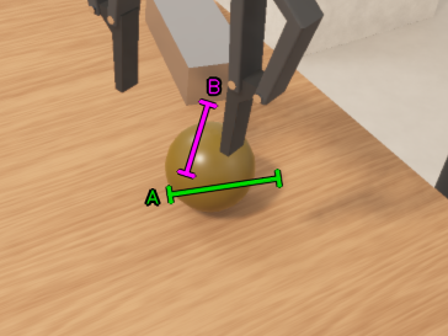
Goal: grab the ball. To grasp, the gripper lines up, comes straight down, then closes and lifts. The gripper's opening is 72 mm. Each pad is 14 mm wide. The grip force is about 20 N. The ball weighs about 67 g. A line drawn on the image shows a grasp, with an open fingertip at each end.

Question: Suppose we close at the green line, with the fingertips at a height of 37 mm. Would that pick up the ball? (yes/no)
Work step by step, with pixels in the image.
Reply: Open fingertips: (169, 194) and (278, 178)
Way in: clear.
The fingers overlap it by 15 mm from their tips.
They meet a corner or a slope.
That's too steep for friction to hold.
Answer: no
